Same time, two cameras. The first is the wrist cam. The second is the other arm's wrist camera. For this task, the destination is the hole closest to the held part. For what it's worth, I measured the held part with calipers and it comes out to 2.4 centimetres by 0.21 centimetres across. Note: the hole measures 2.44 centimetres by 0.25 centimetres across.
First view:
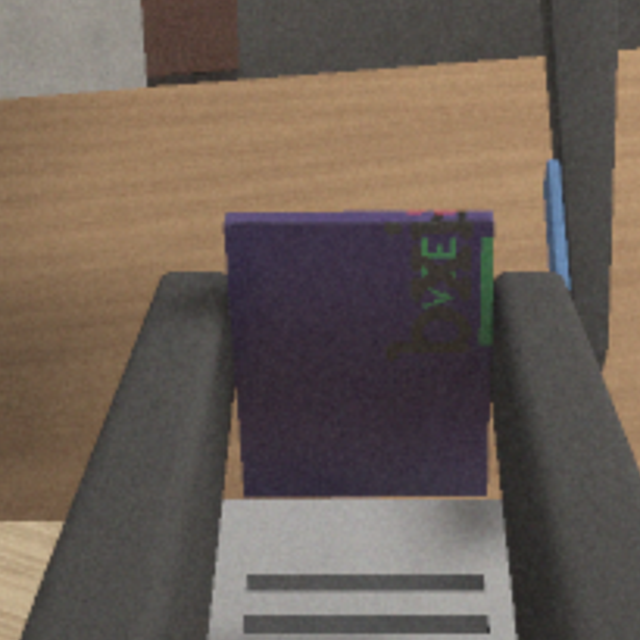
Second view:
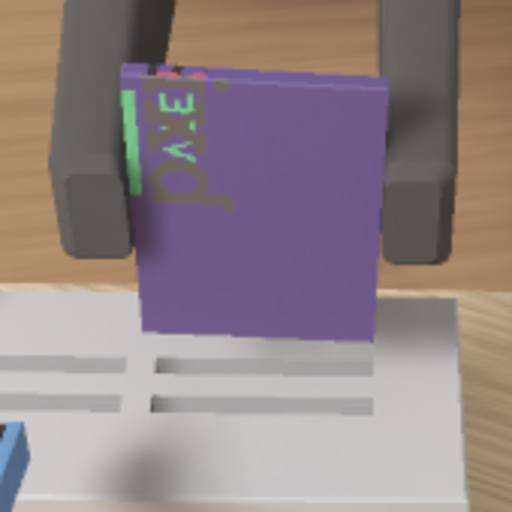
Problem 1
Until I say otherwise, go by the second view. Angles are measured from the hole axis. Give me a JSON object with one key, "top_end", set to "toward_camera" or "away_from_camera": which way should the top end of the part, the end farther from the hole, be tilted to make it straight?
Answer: {"top_end": "toward_camera"}
